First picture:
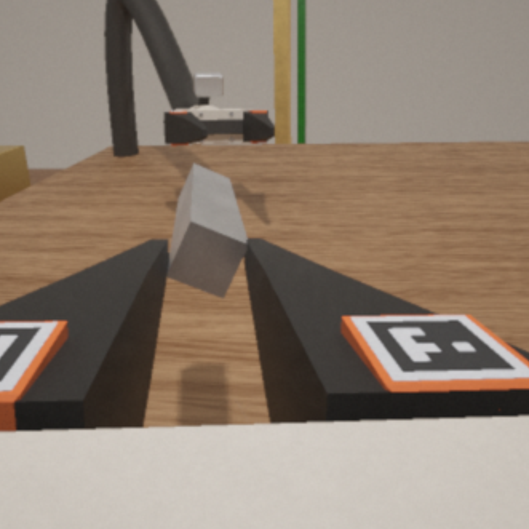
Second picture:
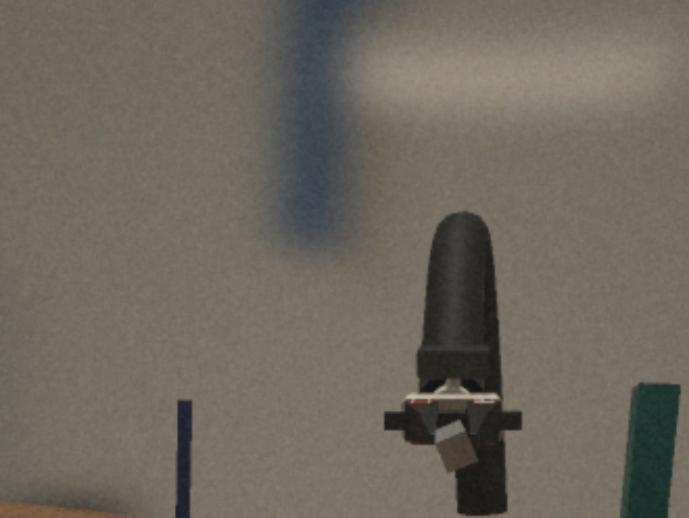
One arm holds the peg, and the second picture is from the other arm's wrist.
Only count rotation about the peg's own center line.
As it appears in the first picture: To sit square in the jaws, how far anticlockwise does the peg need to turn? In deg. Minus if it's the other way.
24
